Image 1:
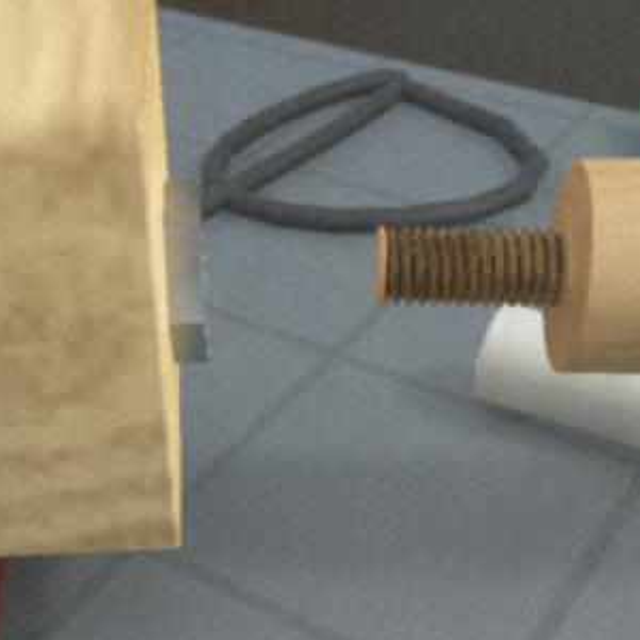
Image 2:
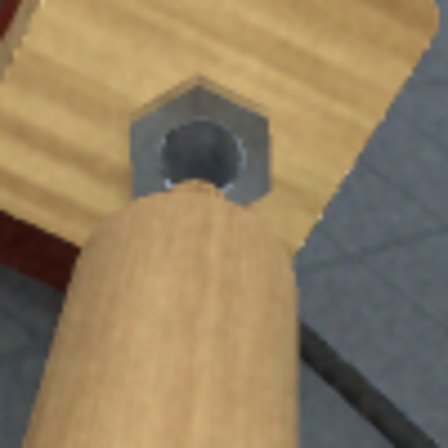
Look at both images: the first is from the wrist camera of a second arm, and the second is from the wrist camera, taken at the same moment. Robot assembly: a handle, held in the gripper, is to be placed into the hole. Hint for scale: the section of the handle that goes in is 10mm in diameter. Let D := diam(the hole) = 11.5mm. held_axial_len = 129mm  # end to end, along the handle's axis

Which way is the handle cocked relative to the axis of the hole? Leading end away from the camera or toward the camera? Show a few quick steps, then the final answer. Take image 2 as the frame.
If it were straight, the handle would be seen about 26° from end-on
It's seen about 23° from end-on
Its tail end leans 26 - 23 = 3° toward the camera, so its leading end points away from the camera
Final answer: Away
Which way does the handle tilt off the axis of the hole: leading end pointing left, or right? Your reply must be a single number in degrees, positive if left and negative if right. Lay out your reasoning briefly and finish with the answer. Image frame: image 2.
Leading end at (195, 214)
50 mm back along its center line: (167, 413)
If it were straight, that would be at (213, 434)
The difference has a component of 43.8 px left
At about 10.09 px/mm, that's 43.8 / 10.09 = 4.3 mm
Its tail end leans asin(4.3 / 50) = 5° that way, so its leading end points right
Final answer: -5
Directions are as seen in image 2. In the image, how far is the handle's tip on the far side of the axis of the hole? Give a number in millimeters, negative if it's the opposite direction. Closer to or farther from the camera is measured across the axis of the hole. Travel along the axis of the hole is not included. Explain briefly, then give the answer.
Image 2: leading end at (195, 214), hole at (200, 159)
Image 1: leading end at (376, 266), hole at (203, 272)
Let g be the gap along the axis, d the offset away from image 2's camera, and s the offset to the right in image 2
s ≈ -1.3 mm
In image 2 it looks 7.0 mm out along the axis: 0.41 g + 0.91 d + 0.01 s = 7.0
In image 1 it looks 21.8 mm out along the axis: 1.0 g + 0.01 d = 21.8
Solving: g = 21.8 mm, d = -2.1 mm
Final answer: -2.1
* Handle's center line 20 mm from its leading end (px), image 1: (537, 268)
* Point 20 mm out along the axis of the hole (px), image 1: (359, 265)
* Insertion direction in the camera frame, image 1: [-1.00, 0.05, -0.01]
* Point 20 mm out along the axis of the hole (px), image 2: (206, 221)
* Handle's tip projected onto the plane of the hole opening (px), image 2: (190, 147)
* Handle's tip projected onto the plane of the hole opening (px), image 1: (203, 275)
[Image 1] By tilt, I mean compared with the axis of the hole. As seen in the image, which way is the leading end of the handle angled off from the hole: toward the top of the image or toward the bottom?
top
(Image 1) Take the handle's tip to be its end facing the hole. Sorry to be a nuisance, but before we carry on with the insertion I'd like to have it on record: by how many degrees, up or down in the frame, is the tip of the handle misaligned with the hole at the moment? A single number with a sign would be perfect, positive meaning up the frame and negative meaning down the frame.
+3°
